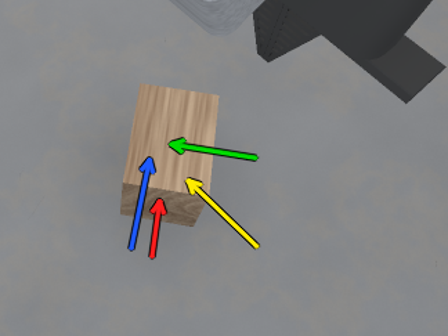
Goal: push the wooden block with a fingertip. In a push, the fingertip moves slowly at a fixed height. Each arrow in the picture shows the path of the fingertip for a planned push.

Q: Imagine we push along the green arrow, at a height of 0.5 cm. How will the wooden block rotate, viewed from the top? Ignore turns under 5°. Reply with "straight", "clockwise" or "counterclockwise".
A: counterclockwise
